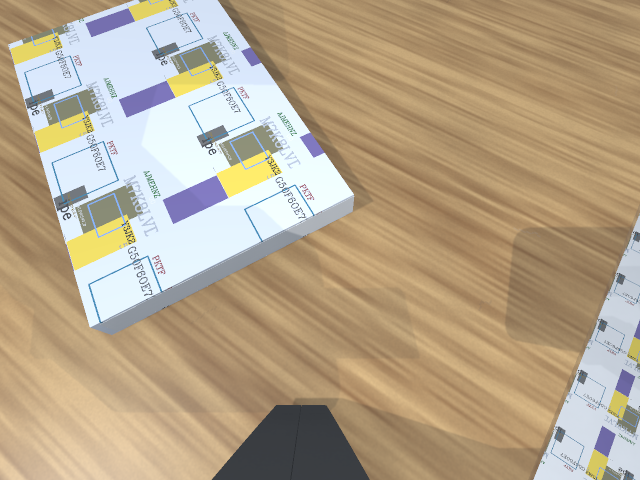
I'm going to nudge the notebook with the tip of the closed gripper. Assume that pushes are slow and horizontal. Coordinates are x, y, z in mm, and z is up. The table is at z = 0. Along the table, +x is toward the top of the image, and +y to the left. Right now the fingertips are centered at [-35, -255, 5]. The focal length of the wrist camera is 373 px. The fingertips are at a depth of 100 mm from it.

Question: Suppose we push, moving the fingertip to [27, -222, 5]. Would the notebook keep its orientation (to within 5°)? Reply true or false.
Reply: true
